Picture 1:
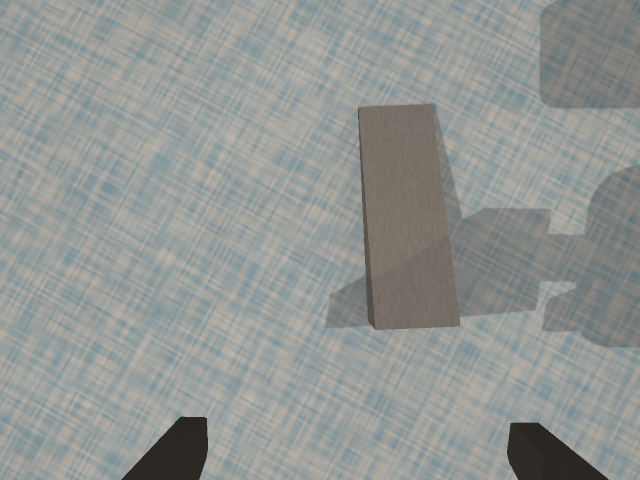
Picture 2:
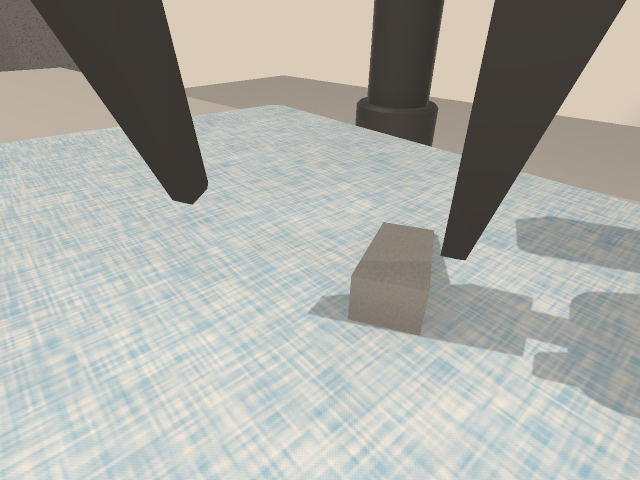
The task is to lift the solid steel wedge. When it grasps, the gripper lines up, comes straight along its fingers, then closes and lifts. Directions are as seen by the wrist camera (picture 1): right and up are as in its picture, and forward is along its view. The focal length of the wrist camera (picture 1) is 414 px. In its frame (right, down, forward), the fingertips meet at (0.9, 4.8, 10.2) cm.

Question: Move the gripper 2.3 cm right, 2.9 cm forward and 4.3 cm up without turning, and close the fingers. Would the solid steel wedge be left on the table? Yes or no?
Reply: Yes

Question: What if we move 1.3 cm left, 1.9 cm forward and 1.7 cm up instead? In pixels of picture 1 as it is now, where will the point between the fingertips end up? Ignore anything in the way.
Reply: (306, 346)

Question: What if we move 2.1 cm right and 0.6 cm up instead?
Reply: (442, 409)
